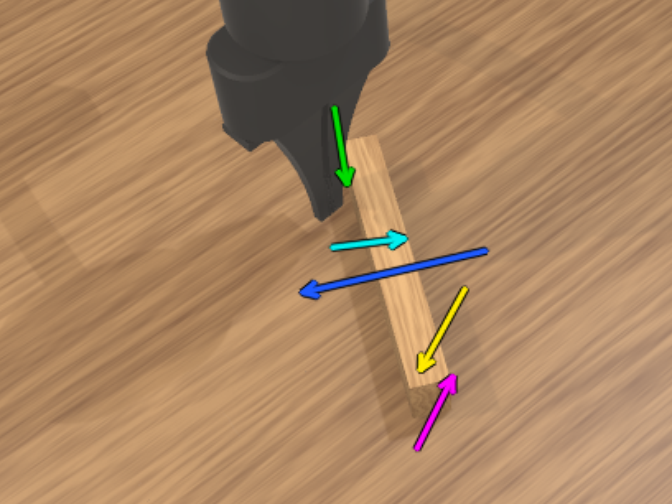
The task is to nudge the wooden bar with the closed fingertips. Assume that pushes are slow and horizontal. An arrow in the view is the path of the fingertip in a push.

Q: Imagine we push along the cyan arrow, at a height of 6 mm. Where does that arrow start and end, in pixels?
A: From (332, 247) to (403, 238)

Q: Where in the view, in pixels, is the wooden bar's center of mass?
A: (393, 270)

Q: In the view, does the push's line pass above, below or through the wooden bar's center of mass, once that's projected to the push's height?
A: Above it

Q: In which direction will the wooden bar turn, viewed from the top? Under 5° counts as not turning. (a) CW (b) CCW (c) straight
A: a
